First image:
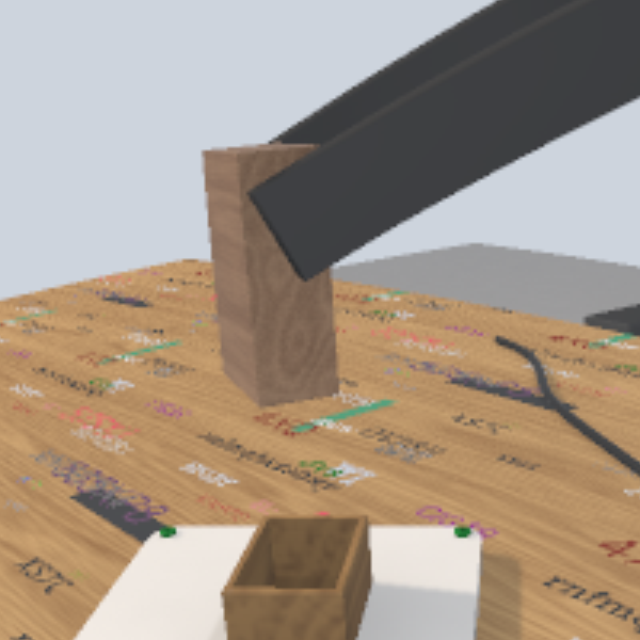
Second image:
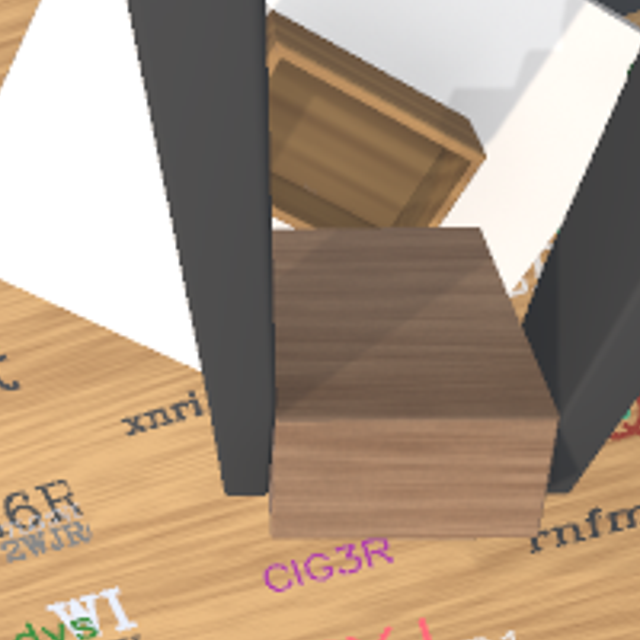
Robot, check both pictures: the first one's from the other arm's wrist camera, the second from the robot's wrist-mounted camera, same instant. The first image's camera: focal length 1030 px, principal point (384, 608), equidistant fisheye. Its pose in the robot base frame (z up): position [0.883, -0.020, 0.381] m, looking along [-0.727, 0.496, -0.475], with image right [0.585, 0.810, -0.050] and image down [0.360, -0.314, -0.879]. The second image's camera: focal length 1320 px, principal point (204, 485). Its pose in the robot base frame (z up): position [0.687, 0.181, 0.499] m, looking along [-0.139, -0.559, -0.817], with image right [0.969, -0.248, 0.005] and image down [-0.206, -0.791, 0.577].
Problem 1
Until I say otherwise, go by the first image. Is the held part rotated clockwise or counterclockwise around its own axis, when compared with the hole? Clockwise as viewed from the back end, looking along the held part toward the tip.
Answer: Counterclockwise

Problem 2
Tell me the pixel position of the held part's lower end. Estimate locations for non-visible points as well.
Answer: (278, 383)

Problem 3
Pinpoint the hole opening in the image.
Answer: (299, 550)

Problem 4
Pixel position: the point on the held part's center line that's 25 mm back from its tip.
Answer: (268, 273)

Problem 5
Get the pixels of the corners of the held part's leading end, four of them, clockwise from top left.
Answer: (223, 373), (294, 362), (339, 395), (259, 408)

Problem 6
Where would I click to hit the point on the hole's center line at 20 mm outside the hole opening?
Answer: (291, 471)

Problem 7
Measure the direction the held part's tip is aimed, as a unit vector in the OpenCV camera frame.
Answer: [0.05, 0.88, 0.47]

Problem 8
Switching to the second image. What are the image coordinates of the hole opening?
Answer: (342, 169)

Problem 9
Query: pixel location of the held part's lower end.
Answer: (365, 281)

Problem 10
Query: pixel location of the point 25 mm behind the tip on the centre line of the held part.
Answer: (384, 364)

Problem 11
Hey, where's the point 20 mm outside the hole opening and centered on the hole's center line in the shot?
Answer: (353, 215)

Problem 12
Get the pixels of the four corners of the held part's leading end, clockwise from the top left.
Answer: (258, 227), (479, 226), (466, 331), (255, 332)

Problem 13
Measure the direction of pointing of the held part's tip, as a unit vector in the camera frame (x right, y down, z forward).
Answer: [0.00, -0.58, 0.82]

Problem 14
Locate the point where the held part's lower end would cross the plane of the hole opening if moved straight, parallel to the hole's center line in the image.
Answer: (340, 175)

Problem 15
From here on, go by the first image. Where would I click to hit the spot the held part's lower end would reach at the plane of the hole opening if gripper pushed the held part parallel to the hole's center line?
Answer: (293, 551)
